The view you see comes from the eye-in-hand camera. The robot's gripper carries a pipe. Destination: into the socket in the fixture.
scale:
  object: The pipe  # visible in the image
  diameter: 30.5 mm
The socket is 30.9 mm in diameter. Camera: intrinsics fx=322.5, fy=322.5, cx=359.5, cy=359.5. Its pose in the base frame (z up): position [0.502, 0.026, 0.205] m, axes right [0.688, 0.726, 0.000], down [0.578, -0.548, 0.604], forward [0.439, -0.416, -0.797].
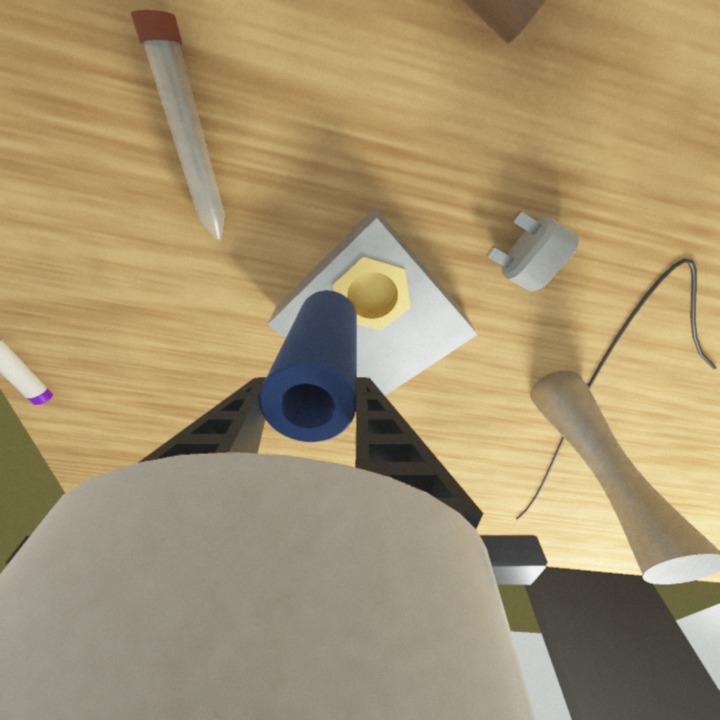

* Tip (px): (328, 318)
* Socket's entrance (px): (372, 296)
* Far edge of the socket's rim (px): (370, 318)
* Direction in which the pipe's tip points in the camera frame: [-0.01, -0.46, 0.89]
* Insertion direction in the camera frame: [0.00, -0.60, 0.80]
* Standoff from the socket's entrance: 29.5 mm
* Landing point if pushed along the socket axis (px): (332, 293)

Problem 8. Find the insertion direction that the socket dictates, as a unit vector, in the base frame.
[0.00, 0.00, -1.00]

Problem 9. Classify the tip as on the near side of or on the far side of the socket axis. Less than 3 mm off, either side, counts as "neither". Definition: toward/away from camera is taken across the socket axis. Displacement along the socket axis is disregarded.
neither

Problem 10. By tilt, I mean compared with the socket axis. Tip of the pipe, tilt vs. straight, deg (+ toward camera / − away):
-10°

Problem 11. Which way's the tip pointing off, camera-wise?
Away from the camera.

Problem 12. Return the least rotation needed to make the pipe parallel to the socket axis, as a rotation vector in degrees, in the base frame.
[7, 7, 0]

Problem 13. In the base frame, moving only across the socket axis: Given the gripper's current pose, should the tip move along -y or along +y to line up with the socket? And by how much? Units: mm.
16.5 mm +y
